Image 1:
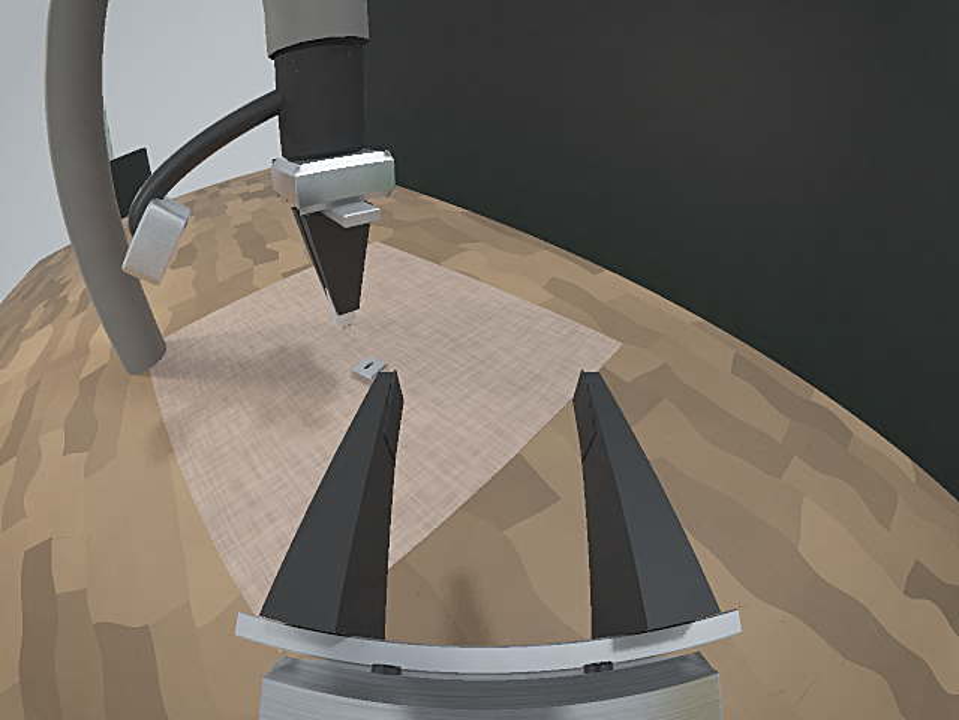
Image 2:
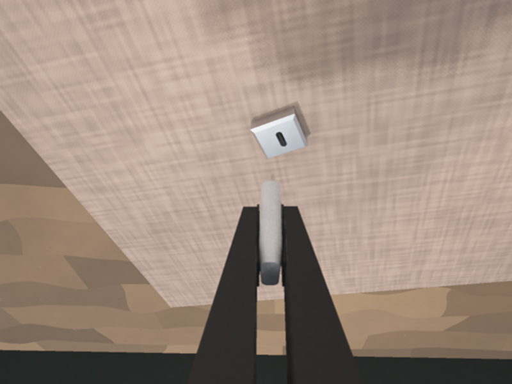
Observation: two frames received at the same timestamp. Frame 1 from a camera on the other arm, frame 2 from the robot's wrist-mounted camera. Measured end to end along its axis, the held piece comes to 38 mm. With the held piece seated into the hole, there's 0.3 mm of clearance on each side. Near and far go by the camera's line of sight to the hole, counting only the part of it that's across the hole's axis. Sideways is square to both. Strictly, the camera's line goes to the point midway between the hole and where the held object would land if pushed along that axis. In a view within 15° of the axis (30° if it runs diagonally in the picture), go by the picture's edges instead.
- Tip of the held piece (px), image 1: (347, 329)
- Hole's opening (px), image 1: (368, 365)
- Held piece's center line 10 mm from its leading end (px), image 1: (344, 316)
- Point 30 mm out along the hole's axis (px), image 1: (362, 332)
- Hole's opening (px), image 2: (281, 139)
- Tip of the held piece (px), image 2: (271, 181)
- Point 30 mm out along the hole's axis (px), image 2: (283, 184)
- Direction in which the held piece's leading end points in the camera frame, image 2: [0.04, -0.70, 0.72]
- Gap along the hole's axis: 40.5 mm
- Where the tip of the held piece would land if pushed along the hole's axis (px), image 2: (270, 118)
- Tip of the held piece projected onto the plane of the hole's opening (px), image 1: (357, 375)
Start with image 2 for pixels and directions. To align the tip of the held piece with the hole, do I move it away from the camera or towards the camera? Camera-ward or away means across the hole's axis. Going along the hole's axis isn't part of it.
Away
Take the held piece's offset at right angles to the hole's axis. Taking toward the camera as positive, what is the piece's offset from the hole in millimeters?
11.9 mm
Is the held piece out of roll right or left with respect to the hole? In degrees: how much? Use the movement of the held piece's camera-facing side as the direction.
23 deg right
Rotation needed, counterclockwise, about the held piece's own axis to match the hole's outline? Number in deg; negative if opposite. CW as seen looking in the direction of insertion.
23
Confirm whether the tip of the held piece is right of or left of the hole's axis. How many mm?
4.6 mm left
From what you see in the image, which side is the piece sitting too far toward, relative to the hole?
The left
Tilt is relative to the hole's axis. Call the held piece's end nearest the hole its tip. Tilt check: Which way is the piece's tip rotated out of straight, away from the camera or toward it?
The tip is rotated 2° away from the camera.
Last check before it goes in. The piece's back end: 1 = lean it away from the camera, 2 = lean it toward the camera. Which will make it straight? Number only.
1
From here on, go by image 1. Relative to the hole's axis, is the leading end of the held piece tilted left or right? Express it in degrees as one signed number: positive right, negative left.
1
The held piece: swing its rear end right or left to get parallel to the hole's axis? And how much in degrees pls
1 deg right
